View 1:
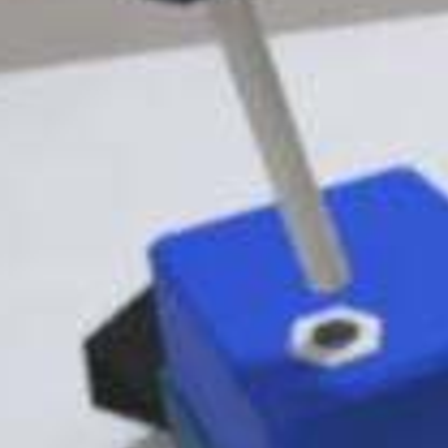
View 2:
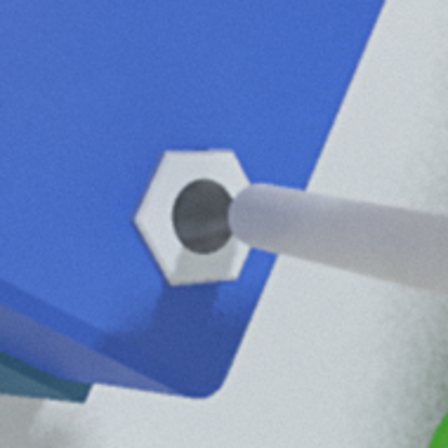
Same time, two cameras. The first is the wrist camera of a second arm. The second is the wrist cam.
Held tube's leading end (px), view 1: [330, 282]
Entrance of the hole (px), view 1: [335, 333]
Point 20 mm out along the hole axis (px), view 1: [322, 223]
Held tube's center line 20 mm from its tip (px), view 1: [287, 167]
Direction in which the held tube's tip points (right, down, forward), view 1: [0.25, 0.89, 0.39]
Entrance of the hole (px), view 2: [204, 216]
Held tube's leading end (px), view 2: [258, 215]
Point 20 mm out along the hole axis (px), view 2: [319, 216]
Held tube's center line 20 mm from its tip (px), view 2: [344, 234]
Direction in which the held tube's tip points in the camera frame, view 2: [-0.54, -0.07, 0.84]
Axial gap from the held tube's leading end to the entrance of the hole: 9.6 mm
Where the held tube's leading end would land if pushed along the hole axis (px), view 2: [205, 215]
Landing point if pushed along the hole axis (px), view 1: [336, 333]
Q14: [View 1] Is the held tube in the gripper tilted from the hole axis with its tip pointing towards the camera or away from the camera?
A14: Towards
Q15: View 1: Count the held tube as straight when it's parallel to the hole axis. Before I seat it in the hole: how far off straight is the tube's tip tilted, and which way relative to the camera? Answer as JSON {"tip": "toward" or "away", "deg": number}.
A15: {"tip": "toward", "deg": 5}
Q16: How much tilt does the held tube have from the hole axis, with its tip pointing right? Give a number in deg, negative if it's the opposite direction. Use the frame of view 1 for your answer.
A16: 12
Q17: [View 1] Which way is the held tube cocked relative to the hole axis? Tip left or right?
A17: Right
